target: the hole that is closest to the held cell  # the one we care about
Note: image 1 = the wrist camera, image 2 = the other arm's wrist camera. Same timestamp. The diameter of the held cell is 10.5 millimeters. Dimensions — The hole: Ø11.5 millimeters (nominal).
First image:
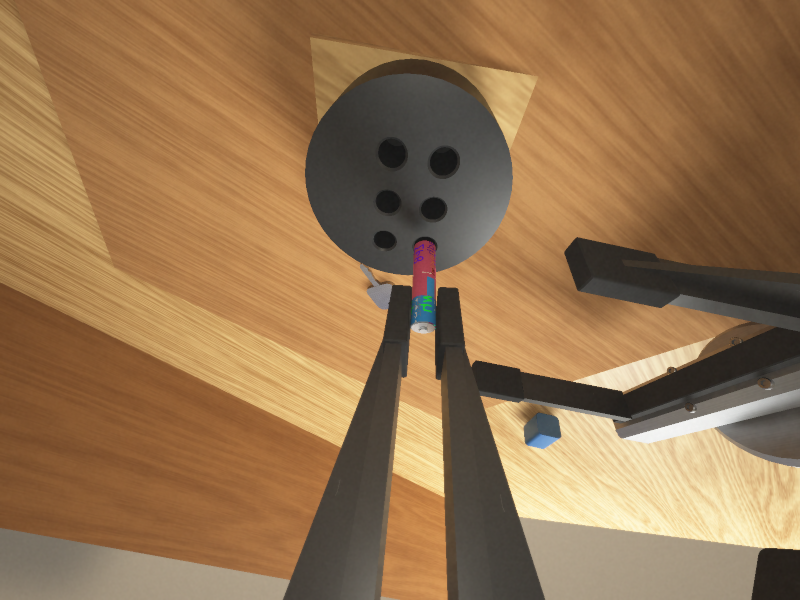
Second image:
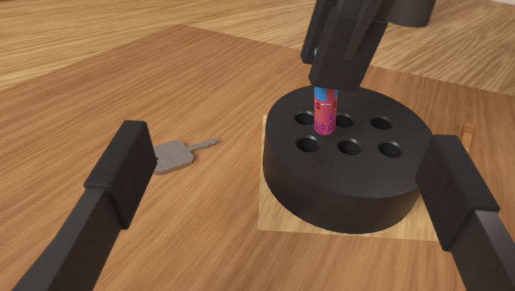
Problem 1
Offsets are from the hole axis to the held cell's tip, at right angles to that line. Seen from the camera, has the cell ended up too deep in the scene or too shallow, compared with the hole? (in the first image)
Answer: Too shallow

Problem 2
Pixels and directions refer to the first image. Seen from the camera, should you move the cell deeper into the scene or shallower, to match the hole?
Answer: Deeper

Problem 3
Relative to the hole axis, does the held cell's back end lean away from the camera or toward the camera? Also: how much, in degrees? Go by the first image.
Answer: 9.3° away

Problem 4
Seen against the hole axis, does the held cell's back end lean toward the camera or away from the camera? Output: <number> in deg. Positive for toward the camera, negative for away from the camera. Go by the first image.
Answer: -9.3
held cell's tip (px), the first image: (424, 247)
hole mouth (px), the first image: (424, 246)
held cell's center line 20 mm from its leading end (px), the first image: (424, 280)
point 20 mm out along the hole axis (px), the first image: (424, 272)
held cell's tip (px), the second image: (324, 128)
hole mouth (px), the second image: (307, 143)
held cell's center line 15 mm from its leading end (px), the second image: (325, 105)
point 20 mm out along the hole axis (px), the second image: (313, 113)
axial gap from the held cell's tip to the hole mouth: 10 mm
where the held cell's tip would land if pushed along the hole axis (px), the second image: (321, 142)
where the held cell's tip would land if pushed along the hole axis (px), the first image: (425, 235)
